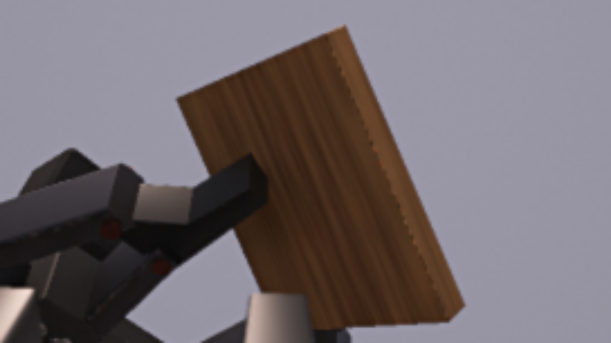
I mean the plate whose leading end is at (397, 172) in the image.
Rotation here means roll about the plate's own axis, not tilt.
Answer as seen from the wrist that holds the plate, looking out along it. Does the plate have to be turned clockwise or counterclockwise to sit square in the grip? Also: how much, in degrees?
32° clockwise

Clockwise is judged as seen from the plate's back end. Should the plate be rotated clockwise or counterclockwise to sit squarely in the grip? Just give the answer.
Clockwise
